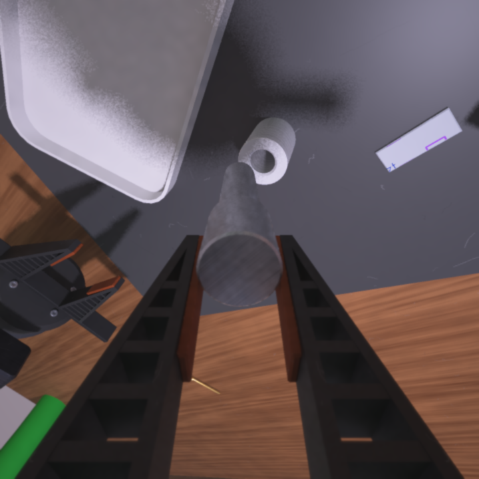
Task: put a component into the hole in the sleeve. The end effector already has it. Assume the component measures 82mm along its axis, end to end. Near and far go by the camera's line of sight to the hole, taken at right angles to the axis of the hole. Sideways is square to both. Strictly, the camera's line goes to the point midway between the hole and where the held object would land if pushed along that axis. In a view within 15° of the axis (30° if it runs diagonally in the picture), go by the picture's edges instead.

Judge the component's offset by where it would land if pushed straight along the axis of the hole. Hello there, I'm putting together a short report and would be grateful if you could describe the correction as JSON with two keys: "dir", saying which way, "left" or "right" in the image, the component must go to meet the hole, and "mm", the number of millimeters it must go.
{"dir": "right", "mm": 6}

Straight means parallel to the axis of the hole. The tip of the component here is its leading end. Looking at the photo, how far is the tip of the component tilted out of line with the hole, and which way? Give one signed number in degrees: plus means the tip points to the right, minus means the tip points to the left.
-7°

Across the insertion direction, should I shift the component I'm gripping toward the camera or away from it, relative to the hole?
I should shift it away from the camera.

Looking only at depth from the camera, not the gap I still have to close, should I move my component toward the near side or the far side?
Toward the far side.

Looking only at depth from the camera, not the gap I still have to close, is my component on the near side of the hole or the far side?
It's on the near side.

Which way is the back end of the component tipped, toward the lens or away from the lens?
Toward the lens

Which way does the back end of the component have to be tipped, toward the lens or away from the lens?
Away from the lens
